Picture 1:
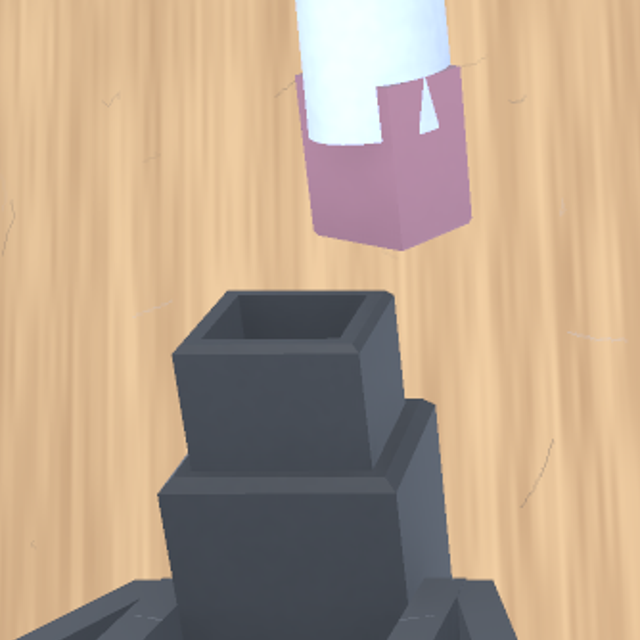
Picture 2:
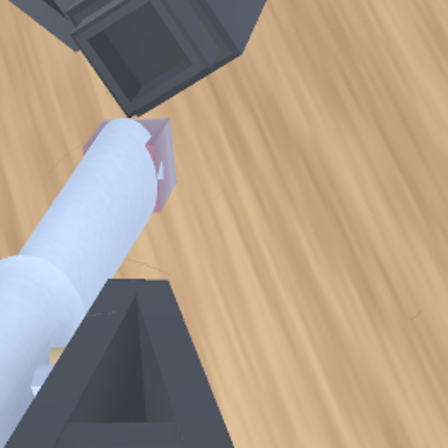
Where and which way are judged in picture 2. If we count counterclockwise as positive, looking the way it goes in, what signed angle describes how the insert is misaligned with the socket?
-29°
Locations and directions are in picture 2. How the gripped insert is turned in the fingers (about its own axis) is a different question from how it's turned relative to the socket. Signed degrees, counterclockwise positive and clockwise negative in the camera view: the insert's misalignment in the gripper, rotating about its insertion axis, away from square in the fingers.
2°
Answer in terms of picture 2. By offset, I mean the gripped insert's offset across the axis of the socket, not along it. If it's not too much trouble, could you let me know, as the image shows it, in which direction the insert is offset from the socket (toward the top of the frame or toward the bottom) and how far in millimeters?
Toward the bottom of the frame, 9 mm
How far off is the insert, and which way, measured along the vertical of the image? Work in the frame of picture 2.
9 mm toward the bottom
